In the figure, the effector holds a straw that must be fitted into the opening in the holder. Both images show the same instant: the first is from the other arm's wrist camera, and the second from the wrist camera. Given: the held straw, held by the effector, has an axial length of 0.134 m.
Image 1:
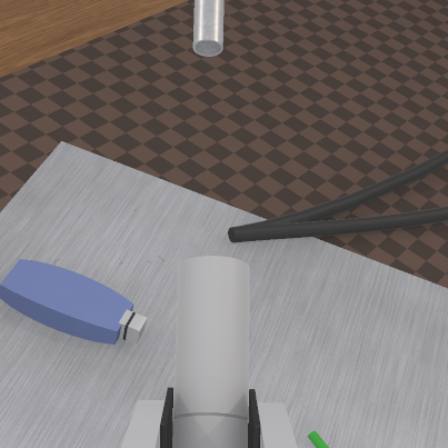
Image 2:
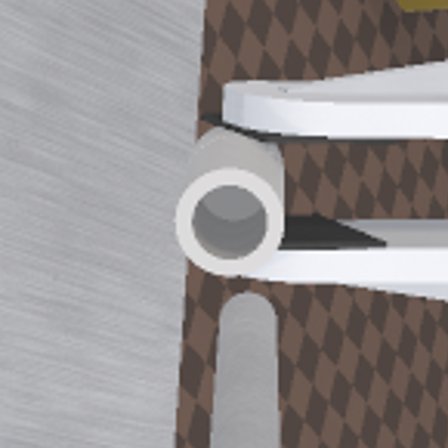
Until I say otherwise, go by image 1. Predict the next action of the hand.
Move the straw 2 mm right and 3 mm away from the camera. Then guide it straight in.
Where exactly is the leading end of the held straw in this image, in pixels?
[208, 48]
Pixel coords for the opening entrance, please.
[214, 267]
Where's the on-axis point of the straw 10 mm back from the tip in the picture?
[209, 7]
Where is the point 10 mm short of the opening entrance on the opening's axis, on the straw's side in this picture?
[215, 222]
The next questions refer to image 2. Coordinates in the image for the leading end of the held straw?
[248, 320]
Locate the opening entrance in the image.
[229, 222]
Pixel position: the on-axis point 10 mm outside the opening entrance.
[228, 236]
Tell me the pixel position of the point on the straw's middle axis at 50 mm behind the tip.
[245, 434]
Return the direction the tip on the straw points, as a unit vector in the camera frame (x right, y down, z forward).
[0.01, -0.24, 0.97]
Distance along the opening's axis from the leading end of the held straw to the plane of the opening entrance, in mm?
49 mm
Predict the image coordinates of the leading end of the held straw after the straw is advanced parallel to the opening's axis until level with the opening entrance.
[252, 242]
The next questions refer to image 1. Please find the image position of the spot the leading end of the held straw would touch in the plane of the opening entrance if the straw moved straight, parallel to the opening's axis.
[202, 262]
